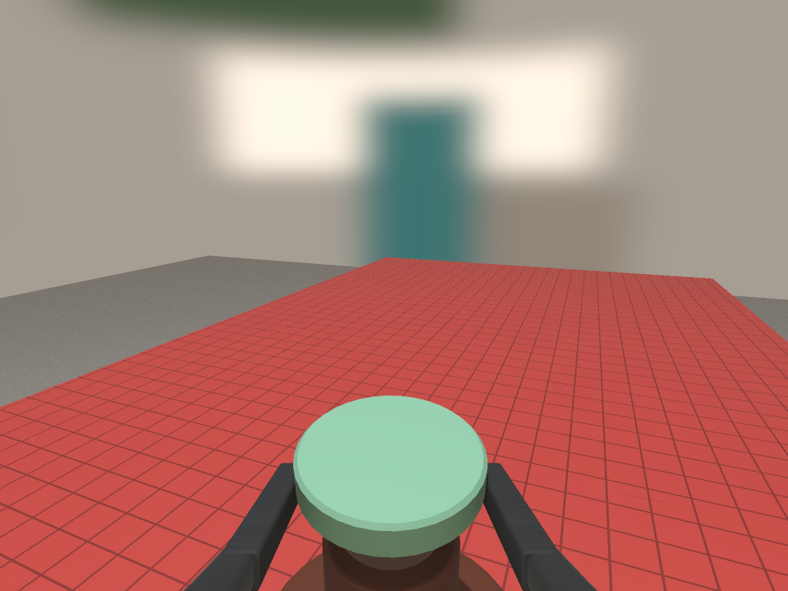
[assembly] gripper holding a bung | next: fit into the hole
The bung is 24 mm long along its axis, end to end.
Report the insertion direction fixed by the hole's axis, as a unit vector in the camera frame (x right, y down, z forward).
[0.00, 0.97, 0.25]
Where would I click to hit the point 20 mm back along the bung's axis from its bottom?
(390,462)
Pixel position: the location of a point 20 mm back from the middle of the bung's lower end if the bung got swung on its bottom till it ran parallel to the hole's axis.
(390,455)
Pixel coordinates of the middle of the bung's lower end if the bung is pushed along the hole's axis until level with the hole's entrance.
(390,536)
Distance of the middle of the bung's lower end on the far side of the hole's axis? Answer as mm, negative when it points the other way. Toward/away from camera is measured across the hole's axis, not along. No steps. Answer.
-1.0
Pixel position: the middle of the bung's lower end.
(390,522)
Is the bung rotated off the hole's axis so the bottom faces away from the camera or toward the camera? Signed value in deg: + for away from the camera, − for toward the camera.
+7
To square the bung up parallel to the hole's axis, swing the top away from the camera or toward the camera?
Away
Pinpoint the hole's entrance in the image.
(391,533)
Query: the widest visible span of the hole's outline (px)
128 px
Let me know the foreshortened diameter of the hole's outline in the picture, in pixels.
95 px
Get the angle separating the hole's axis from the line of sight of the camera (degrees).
48°
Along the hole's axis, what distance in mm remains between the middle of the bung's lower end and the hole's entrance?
4.4 mm
